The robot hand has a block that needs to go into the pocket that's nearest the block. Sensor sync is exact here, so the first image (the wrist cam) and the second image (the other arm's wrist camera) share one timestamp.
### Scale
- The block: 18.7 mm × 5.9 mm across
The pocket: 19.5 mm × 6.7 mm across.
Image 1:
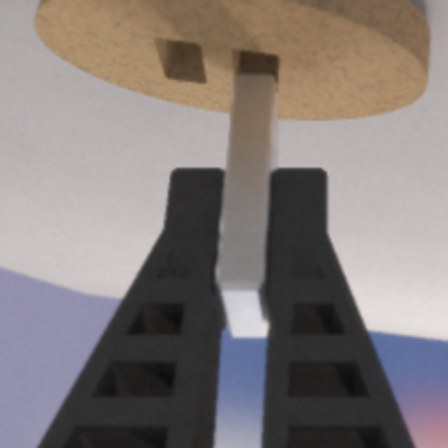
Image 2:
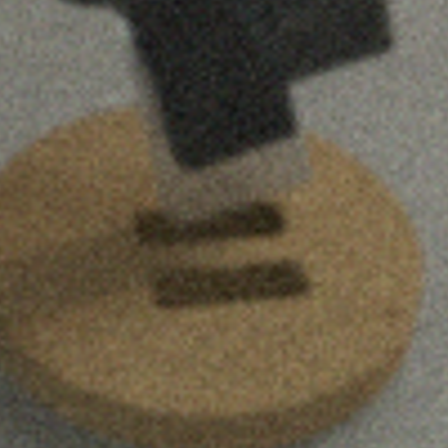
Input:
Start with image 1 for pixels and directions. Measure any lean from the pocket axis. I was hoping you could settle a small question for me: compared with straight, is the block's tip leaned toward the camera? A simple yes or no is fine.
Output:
No

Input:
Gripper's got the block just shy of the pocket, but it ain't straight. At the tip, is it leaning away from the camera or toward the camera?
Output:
Away

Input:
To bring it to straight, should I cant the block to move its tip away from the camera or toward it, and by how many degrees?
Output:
Tip toward the camera, 15°

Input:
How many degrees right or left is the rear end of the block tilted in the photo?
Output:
5° right.

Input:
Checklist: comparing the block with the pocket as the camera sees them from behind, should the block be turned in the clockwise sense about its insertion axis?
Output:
Yes

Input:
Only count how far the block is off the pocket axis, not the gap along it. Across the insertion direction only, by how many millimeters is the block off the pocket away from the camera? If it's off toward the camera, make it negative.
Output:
+4 mm

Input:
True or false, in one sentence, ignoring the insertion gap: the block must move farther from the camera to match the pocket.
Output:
False, it must not move farther from the camera.

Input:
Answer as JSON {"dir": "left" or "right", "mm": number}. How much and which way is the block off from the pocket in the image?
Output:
{"dir": "right", "mm": 1}

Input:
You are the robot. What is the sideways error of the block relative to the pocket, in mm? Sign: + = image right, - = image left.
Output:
+1 mm
